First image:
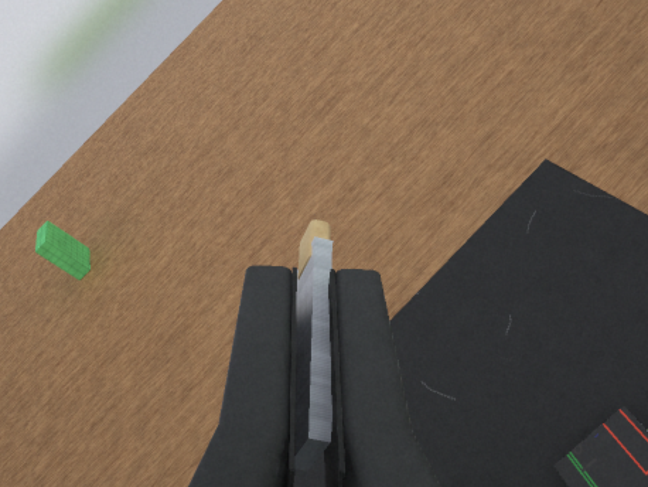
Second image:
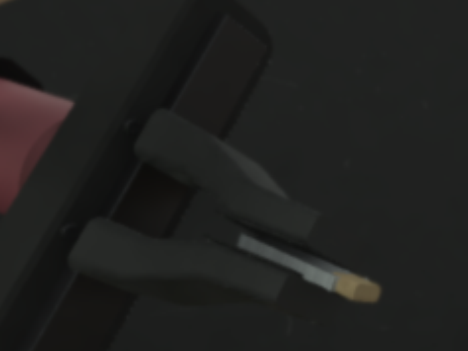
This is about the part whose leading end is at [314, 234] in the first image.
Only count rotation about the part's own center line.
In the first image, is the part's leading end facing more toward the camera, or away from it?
away
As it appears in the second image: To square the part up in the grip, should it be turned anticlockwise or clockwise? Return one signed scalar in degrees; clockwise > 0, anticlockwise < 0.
14
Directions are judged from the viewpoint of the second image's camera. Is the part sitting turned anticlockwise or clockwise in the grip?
anticlockwise
